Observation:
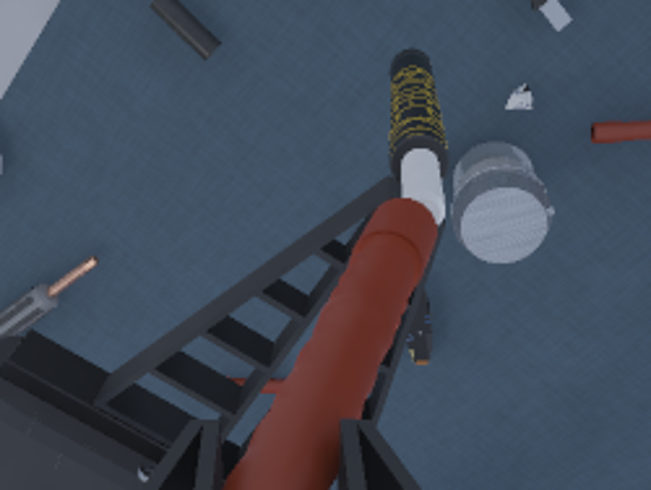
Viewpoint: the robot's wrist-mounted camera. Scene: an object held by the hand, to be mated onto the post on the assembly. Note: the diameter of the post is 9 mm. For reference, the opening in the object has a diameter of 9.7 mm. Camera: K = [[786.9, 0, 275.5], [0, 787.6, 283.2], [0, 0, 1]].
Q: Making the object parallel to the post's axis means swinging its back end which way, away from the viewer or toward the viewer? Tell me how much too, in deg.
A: away, 2 degrees
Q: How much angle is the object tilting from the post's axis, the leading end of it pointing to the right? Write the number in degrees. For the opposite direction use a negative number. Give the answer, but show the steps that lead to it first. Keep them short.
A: Leading end at (403, 228)
50 mm back along its center line: (341, 357)
If it were straight, that would be at (408, 369)
The difference has a component of 65.8 px to the left
At about 6.98 px/mm, that's 65.8 / 6.98 = 9.4 mm
Its back end leans asin(9.4 / 50) = 11° that way, so its leading end points to the right
=> 11
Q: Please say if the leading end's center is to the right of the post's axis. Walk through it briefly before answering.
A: Leading end at (403, 228), post at (424, 213)
Gap along the axis ≈ 11.3 mm
Pushed straight on, it lands at (403, 207)
Its miss has a component of 20.6 px to the left
Scale that way ≈ 4.81 px/mm
Offset = 20.6 / 4.81 = 4.3 mm
=> no
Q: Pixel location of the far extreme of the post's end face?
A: (424, 227)
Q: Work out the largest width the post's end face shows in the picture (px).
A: 31 px
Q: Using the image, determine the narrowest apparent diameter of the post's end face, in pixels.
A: 28 px
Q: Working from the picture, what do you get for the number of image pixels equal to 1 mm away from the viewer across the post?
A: 4.4
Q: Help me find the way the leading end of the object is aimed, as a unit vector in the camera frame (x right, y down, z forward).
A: [0.32, -0.43, 0.84]
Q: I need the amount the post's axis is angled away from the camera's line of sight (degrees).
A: 23 degrees
